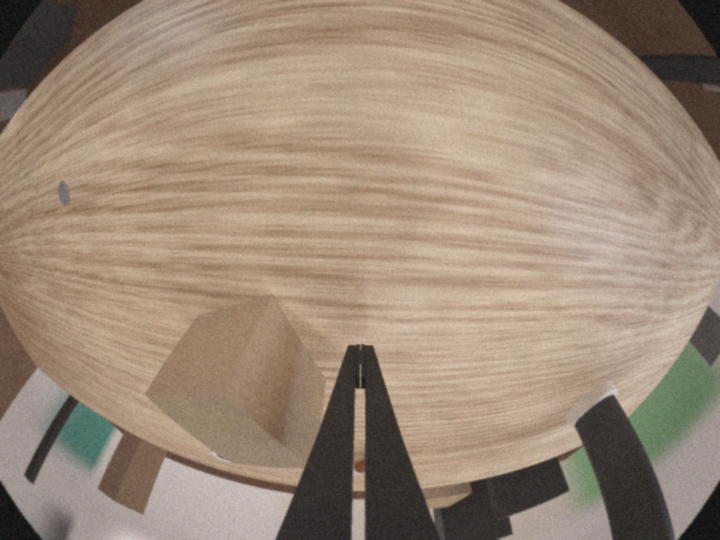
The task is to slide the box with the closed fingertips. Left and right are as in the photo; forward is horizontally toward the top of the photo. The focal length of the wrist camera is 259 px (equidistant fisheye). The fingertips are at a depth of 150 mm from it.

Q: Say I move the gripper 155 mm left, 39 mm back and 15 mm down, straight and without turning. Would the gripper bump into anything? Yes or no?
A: Yes
